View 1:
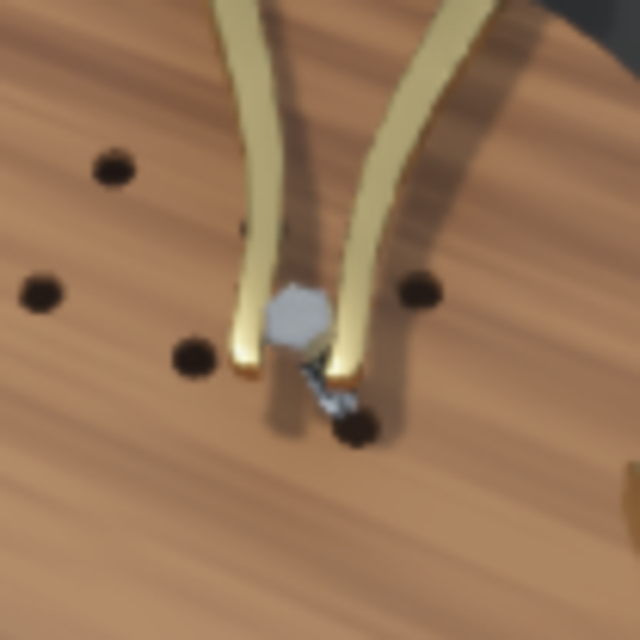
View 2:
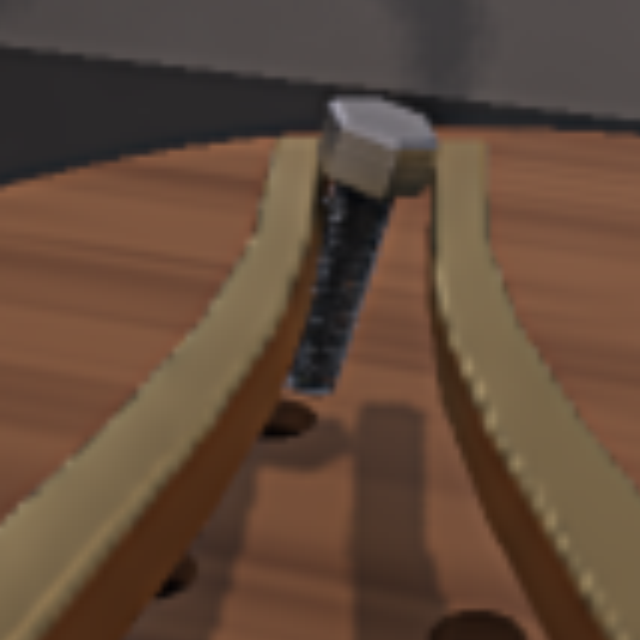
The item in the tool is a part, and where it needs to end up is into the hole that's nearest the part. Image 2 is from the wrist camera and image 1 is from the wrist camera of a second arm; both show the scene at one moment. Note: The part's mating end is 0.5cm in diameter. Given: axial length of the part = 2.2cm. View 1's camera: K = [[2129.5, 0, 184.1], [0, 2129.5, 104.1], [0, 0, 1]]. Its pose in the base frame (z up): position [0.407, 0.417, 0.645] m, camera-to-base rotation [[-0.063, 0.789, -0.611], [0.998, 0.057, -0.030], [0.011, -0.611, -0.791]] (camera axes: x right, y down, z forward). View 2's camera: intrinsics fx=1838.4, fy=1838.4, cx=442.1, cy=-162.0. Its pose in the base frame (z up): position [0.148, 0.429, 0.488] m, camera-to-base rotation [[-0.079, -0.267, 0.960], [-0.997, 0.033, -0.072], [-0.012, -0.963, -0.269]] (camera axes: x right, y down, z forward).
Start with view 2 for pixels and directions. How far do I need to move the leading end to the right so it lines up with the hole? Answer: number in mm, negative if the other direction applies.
-2.2
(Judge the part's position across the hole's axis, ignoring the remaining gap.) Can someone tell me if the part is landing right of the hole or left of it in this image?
It's landing right of it.
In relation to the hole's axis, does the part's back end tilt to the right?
yes
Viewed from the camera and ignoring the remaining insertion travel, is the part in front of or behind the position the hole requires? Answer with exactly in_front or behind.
in_front
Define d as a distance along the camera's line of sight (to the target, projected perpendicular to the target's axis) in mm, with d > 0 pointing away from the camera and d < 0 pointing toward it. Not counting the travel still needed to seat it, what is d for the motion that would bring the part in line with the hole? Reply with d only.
1.9
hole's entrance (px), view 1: (356, 425)
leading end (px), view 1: (340, 397)
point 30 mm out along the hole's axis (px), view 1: (367, 315)
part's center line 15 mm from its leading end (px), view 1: (309, 341)
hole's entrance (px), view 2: (275, 418)
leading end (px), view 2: (304, 380)
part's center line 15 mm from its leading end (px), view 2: (361, 202)
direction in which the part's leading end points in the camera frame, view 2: [-0.29, 0.94, 0.19]
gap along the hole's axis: 4.1 mm
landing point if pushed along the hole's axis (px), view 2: (304, 429)
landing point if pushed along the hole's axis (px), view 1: (339, 411)
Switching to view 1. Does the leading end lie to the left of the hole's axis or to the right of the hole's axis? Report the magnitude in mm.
left, 2.3 mm
